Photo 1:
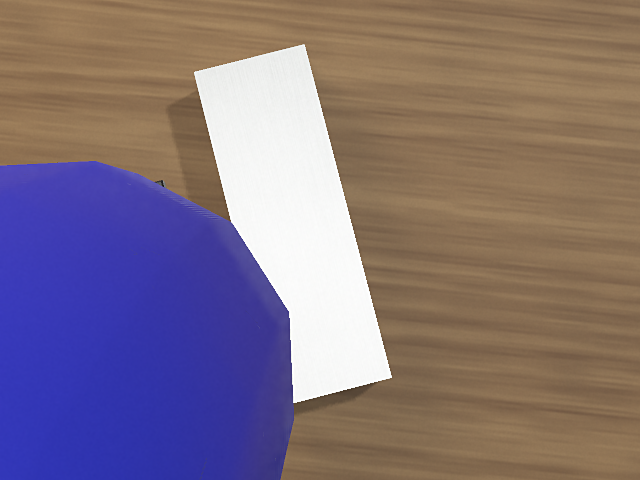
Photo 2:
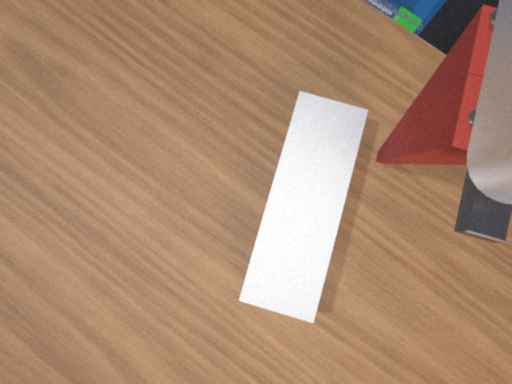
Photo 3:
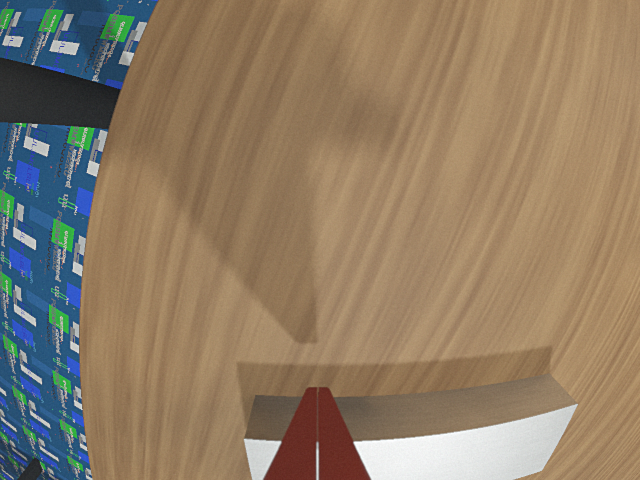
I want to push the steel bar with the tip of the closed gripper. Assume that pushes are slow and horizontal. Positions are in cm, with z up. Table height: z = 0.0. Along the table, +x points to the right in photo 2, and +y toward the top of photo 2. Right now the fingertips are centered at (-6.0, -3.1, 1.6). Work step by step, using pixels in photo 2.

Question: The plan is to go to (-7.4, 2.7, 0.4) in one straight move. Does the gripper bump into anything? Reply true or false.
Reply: Path of the gripper's tip: (379, 157) to (348, 82)
Height above the table: 1.6 cm to 0.4 cm
After 2.8 cm, a finger hits the steel bar at (367, 111).
Answer: true
